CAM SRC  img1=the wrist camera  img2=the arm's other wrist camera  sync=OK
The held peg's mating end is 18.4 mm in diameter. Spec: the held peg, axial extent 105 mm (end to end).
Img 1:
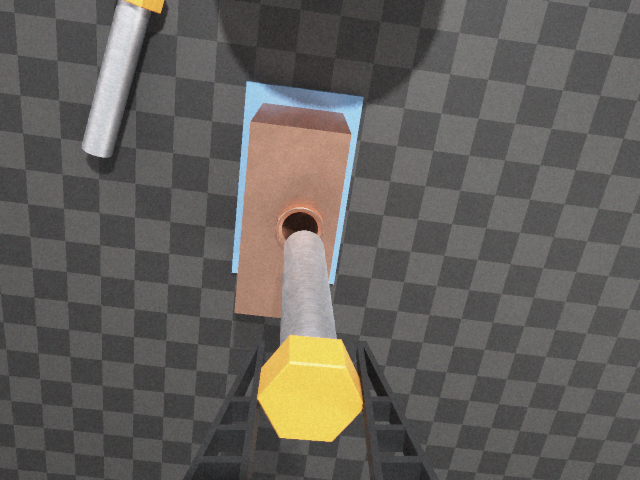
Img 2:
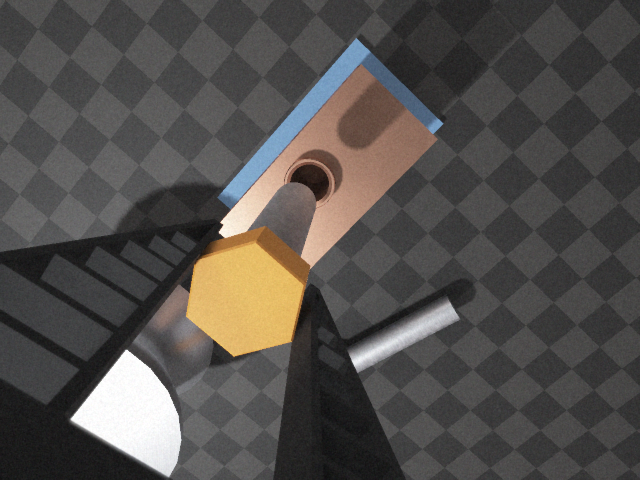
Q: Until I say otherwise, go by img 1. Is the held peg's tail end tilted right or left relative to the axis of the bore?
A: right

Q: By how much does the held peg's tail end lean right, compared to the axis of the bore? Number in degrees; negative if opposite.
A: 2

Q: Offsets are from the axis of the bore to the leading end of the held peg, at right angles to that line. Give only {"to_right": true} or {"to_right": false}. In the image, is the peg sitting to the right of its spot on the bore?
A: {"to_right": true}

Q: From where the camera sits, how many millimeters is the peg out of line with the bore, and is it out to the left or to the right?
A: 2.4 mm, to the right

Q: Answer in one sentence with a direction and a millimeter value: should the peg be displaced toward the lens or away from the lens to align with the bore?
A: It should be displaced 3.7 mm away from the lens.

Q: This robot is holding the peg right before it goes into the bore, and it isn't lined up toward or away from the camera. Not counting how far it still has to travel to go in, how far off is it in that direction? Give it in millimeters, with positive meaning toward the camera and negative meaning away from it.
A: +3.7 mm
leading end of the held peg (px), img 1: [303, 249]
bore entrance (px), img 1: [299, 230]
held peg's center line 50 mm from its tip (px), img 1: [306, 303]
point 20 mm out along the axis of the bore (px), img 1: [299, 245]
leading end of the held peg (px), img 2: [294, 203]
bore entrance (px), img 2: [309, 184]
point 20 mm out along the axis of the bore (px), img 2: [306, 193]
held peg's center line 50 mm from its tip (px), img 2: [278, 236]
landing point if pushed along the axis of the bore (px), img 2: [300, 187]
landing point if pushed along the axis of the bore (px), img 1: [304, 223]

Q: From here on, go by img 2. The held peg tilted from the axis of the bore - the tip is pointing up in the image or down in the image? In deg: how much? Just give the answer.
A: down, 1°

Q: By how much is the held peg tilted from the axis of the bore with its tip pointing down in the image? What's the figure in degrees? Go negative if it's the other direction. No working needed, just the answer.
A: 1

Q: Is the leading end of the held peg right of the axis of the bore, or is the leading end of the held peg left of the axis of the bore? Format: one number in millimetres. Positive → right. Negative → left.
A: -4.1
